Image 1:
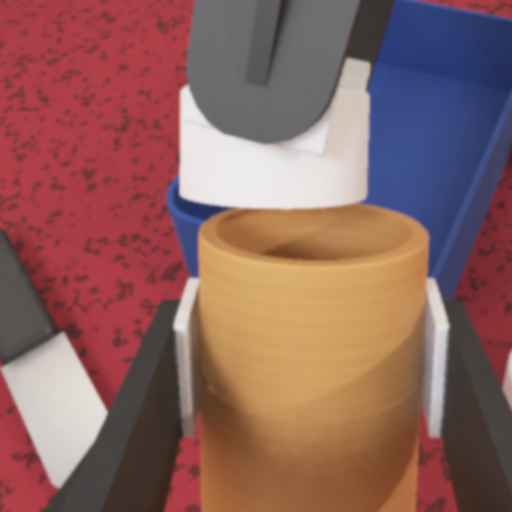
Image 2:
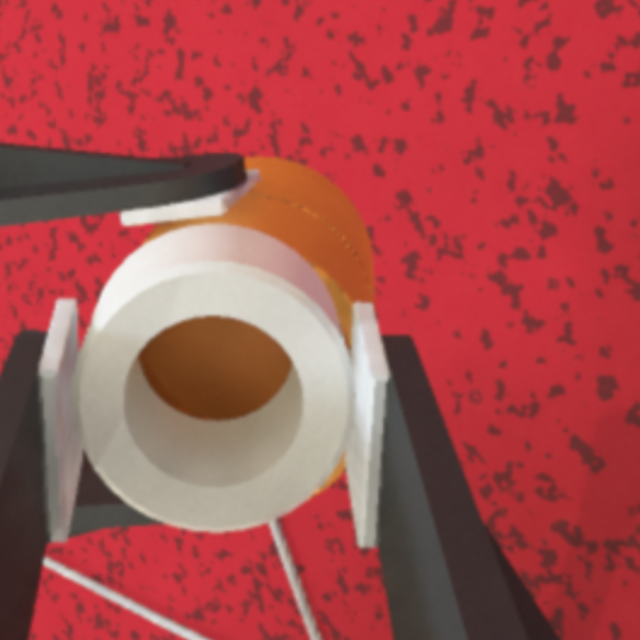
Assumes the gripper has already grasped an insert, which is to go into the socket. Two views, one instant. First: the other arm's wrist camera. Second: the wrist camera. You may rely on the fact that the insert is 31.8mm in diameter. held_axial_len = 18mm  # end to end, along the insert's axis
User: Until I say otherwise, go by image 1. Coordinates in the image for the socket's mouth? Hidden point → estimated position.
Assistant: (313, 227)

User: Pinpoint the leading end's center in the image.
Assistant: (274, 193)

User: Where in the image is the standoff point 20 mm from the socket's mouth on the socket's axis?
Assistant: (316, 113)

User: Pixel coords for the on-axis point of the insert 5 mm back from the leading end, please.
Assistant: (274, 164)

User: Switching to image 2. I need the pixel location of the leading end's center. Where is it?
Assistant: (215, 346)

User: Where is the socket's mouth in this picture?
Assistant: (228, 380)

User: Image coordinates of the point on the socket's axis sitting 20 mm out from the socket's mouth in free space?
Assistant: (209, 446)

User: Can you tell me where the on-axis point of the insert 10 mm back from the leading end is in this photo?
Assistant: (214, 375)

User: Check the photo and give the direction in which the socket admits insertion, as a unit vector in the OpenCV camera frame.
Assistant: [0.14, -0.16, 0.98]

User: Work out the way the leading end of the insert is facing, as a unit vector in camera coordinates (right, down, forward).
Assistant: [0.03, -0.15, 0.99]

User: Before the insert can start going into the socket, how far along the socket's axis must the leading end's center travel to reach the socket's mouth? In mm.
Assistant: 6.0 mm

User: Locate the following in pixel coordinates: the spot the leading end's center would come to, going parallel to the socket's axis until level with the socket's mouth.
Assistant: (221, 330)

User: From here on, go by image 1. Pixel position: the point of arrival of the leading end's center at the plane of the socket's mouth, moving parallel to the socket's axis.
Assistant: (273, 226)

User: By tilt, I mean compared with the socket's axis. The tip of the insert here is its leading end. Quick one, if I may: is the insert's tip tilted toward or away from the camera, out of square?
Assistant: Toward

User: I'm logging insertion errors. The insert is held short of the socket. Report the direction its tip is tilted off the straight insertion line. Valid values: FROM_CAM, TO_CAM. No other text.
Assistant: TO_CAM

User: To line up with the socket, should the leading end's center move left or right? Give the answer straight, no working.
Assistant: Right
